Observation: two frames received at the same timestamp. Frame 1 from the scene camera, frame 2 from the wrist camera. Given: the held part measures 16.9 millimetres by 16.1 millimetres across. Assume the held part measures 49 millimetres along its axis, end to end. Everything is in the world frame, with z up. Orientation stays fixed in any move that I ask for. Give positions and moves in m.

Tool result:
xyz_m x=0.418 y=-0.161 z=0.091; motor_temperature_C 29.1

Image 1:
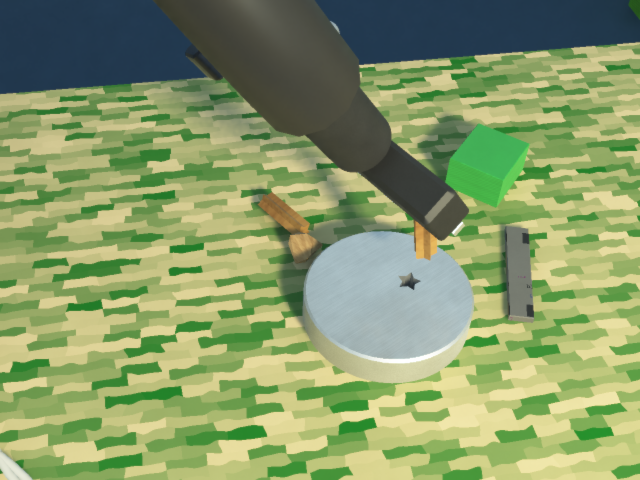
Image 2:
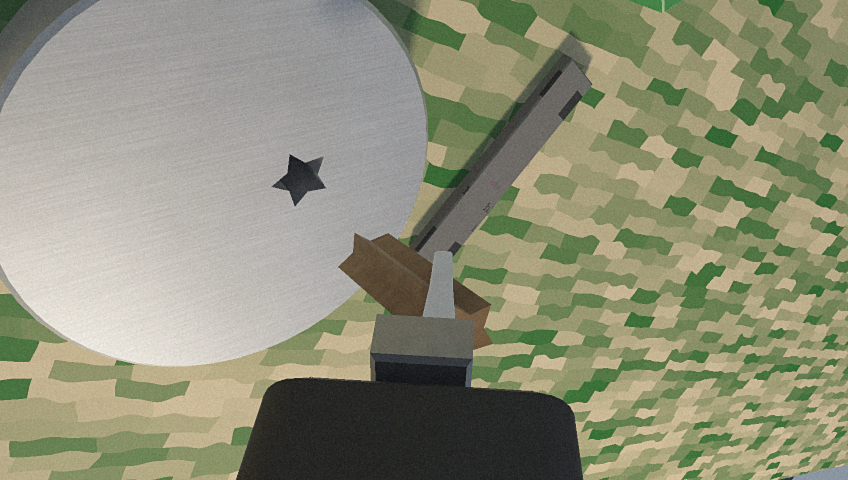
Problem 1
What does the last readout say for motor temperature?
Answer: 29.1 C
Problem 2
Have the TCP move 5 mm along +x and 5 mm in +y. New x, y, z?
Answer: x=0.423 y=-0.156 z=0.091
